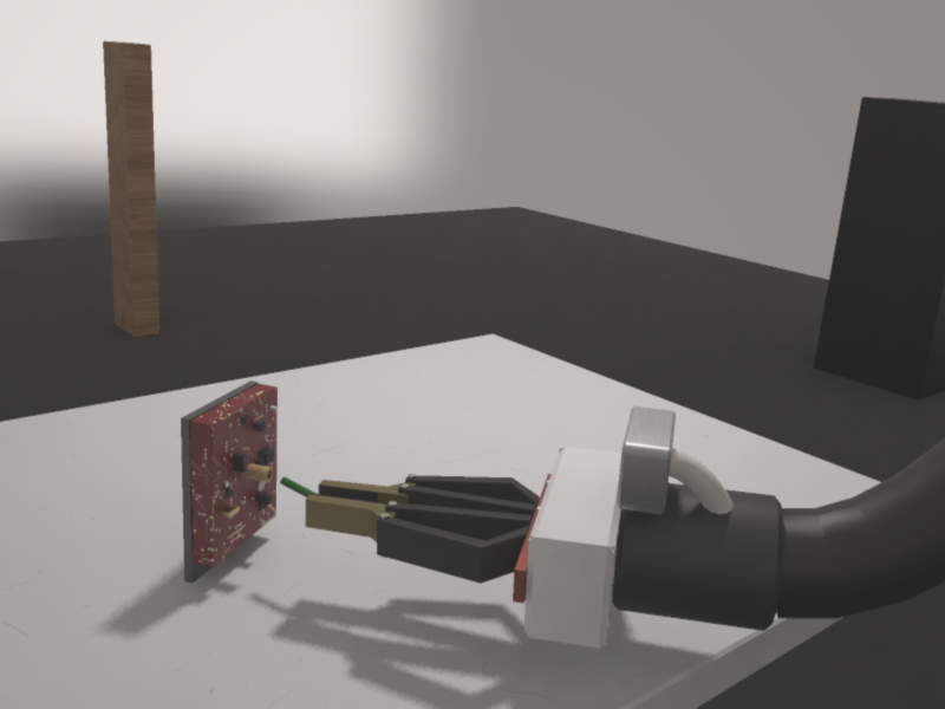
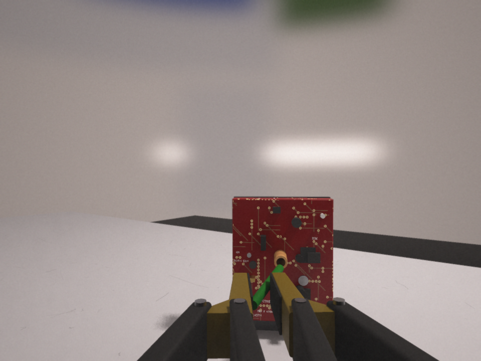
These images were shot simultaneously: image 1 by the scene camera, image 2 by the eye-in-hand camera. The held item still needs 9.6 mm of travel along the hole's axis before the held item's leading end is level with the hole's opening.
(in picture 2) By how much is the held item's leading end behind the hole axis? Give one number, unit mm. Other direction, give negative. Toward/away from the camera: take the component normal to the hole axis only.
0.9

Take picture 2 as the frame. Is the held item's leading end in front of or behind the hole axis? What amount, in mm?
Behind, 0.9 mm

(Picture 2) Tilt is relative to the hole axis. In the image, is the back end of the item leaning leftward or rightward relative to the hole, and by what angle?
Leftward, 17°

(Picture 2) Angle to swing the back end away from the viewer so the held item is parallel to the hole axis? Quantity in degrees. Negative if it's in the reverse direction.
-3

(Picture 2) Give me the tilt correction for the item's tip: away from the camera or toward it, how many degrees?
Away from the camera, 3°
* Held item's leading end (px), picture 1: [283, 480]
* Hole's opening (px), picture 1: [269, 475]
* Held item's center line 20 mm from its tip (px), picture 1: [307, 493]
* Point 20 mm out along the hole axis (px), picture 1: [299, 481]
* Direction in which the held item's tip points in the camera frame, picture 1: [-0.80, -0.30, 0.52]
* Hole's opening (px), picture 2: [280, 262]
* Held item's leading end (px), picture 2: [280, 268]
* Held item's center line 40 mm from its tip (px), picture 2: [259, 296]
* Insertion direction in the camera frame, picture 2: [0.10, -0.02, 0.99]
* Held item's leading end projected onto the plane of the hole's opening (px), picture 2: [279, 263]
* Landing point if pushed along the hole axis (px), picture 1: [268, 477]
